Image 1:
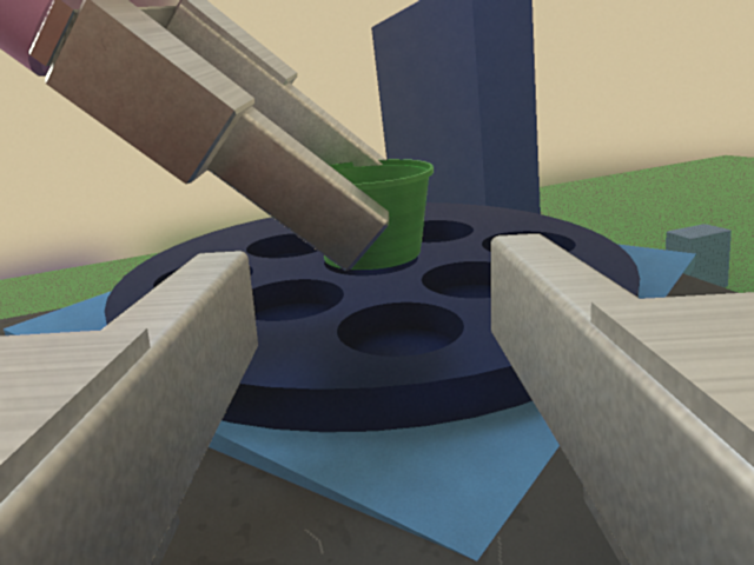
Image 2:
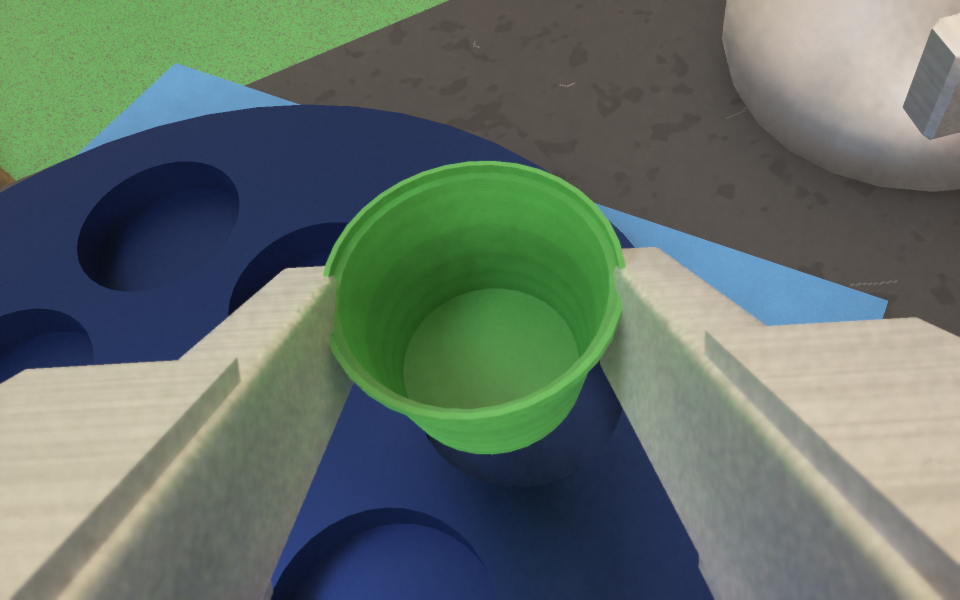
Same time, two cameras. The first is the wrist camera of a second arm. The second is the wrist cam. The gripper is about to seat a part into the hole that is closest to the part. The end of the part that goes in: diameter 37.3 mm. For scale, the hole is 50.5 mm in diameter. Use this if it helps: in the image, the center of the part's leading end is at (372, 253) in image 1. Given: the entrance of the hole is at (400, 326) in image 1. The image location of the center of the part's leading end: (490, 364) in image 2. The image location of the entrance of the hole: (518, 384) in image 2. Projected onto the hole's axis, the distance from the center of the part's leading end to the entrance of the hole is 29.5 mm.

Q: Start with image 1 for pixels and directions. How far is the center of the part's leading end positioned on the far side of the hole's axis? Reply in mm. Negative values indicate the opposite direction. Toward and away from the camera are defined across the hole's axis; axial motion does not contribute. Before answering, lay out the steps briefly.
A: Image 1: leading end at (372, 253), hole at (400, 326)
Image 2: leading end at (490, 364), hole at (518, 384)
Let g be the gap along the axis, d the offset away from image 1's camera, and s the offset to the right in image 1
s ≈ -9.2 mm
In image 1 it looks 28.8 mm out along the axis: 0.91 g + 0.42 d + 0.01 s = 28.8
In image 2 it looks -4.9 mm across the axis (right is positive): -1.0 d - 0.01 s = -4.9
Solving: g = 29.4 mm, d = 5.0 mm
=> 5.0
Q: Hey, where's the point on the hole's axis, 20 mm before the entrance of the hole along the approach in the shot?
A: (397, 279)
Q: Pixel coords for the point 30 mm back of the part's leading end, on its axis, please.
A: (365, 176)
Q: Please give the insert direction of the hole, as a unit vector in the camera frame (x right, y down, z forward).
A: [0.06, 0.94, 0.35]
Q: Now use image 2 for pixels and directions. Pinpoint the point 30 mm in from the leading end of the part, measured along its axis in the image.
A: (471, 283)
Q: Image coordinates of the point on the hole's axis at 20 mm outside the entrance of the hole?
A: (511, 344)
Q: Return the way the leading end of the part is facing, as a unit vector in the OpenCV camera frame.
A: [0.12, 0.53, 0.84]
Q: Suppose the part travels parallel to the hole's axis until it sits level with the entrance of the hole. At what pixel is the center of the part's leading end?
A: (504, 423)
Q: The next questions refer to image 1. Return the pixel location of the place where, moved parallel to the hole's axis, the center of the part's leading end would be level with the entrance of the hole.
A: (376, 322)
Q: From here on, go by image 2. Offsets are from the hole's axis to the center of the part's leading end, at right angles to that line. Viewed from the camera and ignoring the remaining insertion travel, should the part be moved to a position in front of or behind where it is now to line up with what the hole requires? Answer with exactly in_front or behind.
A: behind
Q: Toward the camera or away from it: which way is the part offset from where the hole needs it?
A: Toward
